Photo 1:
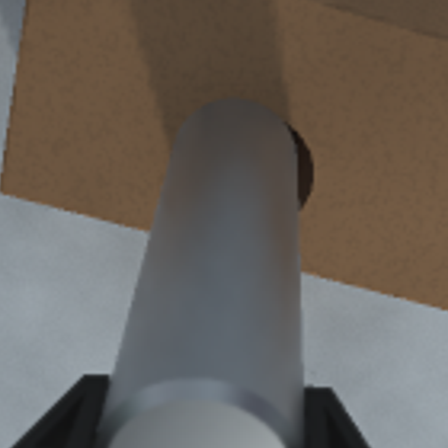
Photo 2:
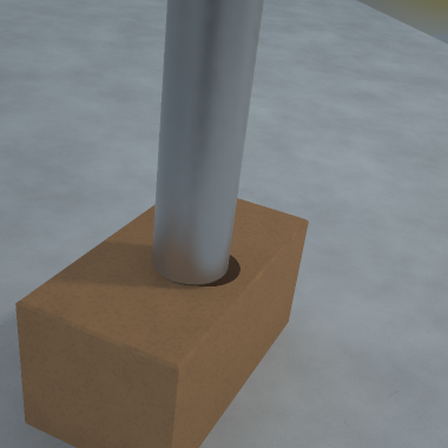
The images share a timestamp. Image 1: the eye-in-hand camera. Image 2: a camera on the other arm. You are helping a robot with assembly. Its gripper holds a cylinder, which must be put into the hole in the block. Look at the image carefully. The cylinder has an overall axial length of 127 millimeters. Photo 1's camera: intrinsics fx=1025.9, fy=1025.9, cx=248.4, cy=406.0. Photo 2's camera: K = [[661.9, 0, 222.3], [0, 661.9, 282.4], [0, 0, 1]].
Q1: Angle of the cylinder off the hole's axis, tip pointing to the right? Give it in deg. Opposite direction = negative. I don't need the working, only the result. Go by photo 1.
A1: 0

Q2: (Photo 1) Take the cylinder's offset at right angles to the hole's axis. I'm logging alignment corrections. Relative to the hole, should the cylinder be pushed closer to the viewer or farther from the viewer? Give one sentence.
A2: It should be pushed farther from the viewer.

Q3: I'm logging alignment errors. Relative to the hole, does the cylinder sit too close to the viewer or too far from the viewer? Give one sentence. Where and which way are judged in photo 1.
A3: It sits too close to the viewer.

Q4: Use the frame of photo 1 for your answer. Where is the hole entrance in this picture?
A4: [251, 174]

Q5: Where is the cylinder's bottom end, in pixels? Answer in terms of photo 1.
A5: [234, 157]

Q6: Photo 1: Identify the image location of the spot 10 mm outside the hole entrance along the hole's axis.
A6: [250, 190]

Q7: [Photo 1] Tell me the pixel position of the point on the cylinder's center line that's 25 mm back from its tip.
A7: [230, 197]

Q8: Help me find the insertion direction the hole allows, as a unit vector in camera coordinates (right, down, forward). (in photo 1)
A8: [0.03, -0.55, 0.84]

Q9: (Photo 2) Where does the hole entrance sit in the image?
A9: [202, 265]

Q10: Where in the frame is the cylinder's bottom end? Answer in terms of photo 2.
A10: [189, 267]

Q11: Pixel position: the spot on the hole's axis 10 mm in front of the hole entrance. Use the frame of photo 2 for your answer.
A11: [204, 243]

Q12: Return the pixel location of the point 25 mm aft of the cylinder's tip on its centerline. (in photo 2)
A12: [195, 211]

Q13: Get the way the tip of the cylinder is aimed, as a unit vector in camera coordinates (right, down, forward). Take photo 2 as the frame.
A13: [-0.11, 0.83, 0.55]

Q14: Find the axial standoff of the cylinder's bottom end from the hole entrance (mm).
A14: 1

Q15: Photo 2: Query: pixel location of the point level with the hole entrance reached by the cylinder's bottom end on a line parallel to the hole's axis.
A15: [189, 268]

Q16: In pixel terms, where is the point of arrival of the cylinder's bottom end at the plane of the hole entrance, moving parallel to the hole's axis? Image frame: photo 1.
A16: [234, 157]

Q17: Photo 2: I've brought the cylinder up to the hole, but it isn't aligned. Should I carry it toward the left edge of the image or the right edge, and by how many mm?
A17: The right edge, 5 mm

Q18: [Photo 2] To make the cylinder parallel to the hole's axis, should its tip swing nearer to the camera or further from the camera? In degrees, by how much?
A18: 0°
